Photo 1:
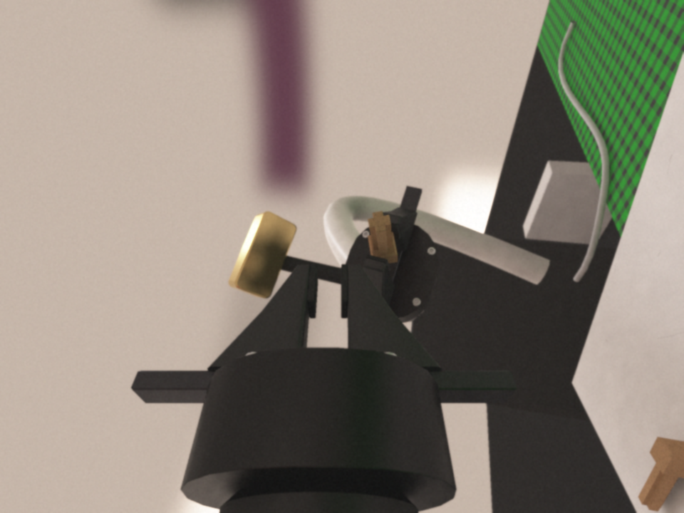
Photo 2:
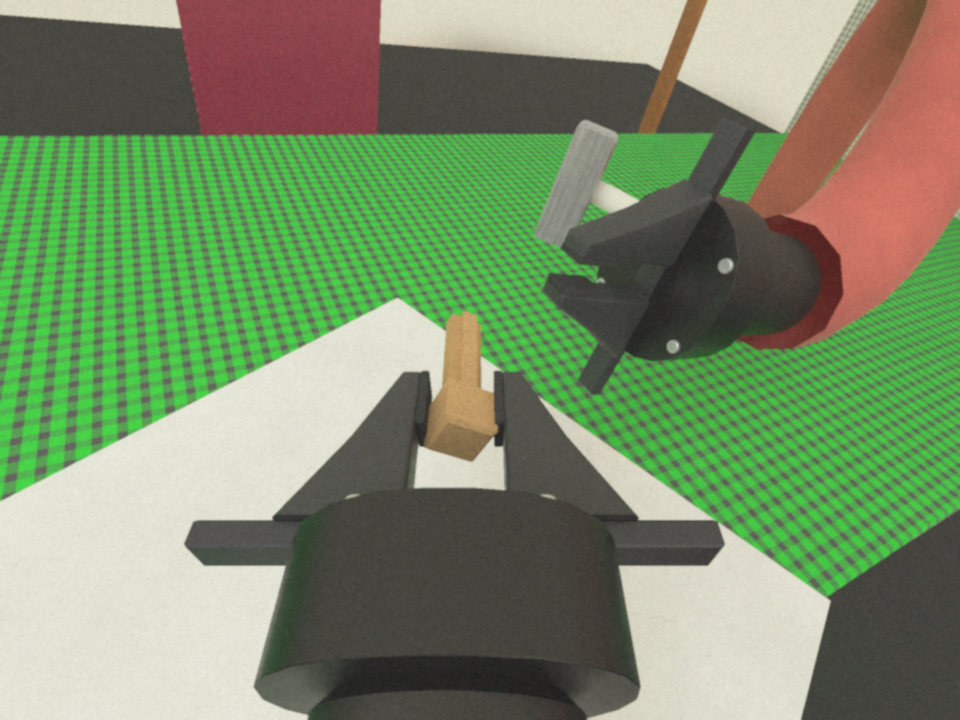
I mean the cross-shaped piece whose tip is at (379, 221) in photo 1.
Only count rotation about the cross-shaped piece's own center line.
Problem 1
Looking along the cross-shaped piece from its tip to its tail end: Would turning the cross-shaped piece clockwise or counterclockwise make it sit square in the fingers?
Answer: Clockwise

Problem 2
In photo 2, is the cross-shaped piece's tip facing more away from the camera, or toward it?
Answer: Away

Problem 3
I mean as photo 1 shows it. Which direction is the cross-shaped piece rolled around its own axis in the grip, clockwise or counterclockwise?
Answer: Counterclockwise

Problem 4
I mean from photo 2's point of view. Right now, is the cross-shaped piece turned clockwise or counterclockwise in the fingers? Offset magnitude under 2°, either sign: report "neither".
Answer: Clockwise
